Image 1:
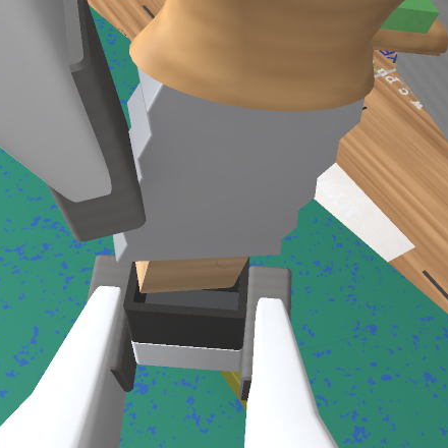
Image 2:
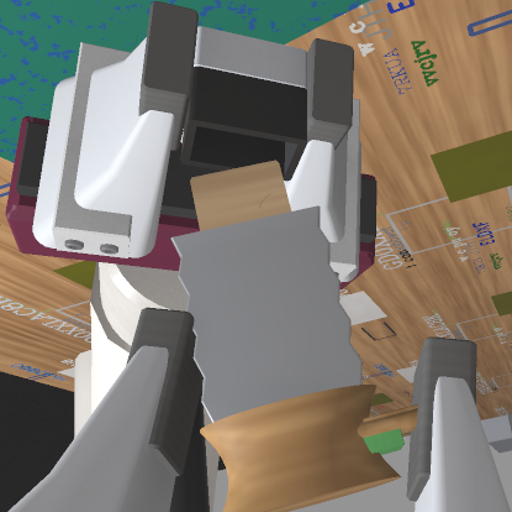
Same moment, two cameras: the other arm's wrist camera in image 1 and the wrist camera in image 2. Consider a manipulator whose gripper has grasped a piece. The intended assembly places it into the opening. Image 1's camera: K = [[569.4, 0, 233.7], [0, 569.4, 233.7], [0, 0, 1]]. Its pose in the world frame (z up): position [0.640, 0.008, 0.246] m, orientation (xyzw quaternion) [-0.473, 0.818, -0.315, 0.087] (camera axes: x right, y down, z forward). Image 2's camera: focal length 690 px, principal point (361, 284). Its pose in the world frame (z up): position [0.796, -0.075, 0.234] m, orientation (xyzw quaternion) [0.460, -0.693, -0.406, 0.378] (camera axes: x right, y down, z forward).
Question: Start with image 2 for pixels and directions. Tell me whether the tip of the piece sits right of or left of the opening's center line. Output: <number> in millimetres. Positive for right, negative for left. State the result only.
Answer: -1.0
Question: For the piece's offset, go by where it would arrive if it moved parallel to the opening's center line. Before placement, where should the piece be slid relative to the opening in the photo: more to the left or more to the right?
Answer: It should be slid more to the right.
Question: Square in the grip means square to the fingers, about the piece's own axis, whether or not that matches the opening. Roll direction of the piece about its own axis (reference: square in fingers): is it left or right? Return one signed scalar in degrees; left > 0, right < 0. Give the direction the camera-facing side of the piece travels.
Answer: -1
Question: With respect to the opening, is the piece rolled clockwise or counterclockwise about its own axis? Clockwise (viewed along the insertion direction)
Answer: counterclockwise
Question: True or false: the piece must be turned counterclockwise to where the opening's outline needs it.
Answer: False
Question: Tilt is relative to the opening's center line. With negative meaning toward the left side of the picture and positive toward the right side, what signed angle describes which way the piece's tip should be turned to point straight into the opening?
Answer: +13°
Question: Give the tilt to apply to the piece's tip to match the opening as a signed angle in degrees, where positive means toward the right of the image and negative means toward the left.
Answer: +13°
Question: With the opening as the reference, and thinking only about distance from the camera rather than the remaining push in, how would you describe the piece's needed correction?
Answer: Closer to the camera
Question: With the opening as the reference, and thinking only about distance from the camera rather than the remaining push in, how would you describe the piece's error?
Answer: Further from the camera than the target
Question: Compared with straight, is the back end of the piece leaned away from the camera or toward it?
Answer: Away from the camera
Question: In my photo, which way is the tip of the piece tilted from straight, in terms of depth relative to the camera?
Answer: Toward the camera
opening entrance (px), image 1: (188, 280)
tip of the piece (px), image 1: (182, 270)
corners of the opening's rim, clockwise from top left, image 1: (142, 253), (241, 260), (237, 310), (132, 302)
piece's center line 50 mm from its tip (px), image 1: (267, 45)
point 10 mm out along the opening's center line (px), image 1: (187, 250)
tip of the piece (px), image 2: (236, 179)
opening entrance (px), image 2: (243, 152)
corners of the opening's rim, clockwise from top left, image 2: (196, 126), (298, 144), (284, 176), (189, 160)
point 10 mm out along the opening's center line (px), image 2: (241, 194)
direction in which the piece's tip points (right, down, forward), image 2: [-0.26, -0.90, 0.34]
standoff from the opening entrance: 5.7 mm
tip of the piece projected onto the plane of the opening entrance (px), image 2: (238, 156)
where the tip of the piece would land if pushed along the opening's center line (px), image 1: (183, 287)
